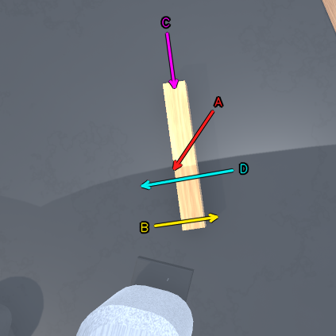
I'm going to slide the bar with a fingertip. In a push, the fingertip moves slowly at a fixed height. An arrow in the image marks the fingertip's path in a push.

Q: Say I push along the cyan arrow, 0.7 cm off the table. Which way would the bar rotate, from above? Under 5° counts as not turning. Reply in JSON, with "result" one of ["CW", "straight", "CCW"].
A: {"result": "CW"}

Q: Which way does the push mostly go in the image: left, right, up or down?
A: left

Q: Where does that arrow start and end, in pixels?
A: From (232, 170) to (142, 185)
